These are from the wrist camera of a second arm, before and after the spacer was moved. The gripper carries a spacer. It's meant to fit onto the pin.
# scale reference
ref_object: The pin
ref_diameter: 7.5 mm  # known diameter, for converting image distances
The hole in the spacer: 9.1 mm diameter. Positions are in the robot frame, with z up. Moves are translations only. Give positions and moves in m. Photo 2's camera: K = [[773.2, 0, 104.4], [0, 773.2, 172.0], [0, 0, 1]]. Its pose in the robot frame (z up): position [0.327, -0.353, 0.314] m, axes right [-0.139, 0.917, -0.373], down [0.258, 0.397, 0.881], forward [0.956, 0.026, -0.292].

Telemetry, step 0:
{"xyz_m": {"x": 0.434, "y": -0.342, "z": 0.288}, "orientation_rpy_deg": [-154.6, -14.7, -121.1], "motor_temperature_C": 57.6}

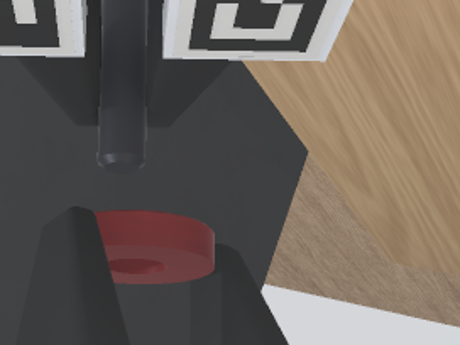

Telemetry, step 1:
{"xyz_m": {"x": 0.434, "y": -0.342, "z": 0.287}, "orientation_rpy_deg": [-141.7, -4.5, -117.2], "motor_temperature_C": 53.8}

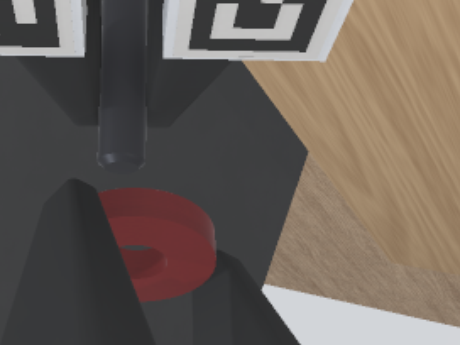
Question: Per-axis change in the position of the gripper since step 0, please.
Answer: {"x": 0.000, "y": 0.000, "z": -0.001}
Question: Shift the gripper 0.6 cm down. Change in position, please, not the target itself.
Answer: {"x": 0.000, "y": 0.000, "z": -0.006}
